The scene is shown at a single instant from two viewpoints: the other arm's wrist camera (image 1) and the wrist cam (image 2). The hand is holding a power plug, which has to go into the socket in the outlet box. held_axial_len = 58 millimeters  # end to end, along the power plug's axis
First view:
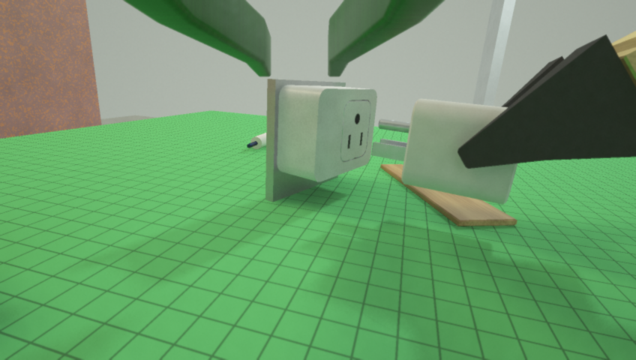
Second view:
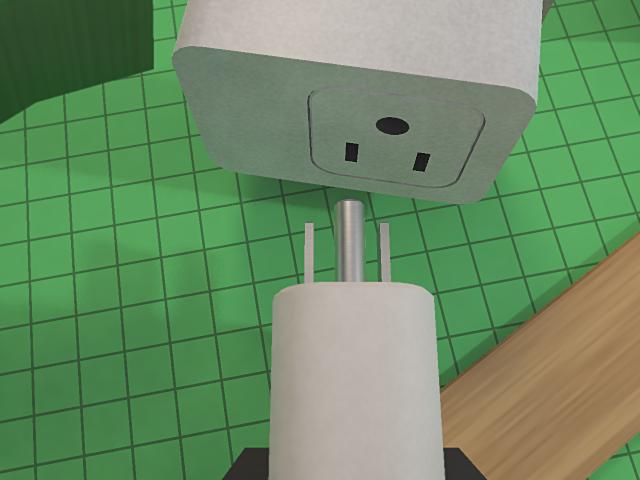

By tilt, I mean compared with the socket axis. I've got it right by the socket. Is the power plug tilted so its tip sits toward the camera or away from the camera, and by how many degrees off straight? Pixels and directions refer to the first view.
Tip toward the camera, 9.5°

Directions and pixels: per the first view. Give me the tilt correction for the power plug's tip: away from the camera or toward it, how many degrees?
Away from the camera, 9.5°

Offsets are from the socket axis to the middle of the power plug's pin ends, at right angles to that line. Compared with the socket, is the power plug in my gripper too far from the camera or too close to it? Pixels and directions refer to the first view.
It's too close to the camera.

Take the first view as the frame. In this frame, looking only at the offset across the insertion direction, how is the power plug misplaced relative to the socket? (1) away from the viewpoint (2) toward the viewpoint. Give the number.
2
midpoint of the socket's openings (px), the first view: [356, 130]
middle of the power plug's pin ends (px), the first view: [377, 136]
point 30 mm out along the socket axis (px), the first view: [413, 139]
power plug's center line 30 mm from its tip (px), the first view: [443, 146]
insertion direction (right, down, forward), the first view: [-0.81, -0.22, 0.54]
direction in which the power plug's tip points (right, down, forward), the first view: [-0.89, -0.20, 0.40]
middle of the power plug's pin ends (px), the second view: [347, 216]
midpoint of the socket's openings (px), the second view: [389, 143]
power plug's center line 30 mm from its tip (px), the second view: [350, 402]
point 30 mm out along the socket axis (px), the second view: [364, 311]
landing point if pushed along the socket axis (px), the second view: [359, 140]
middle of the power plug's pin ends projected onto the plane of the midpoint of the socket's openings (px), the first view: [351, 131]
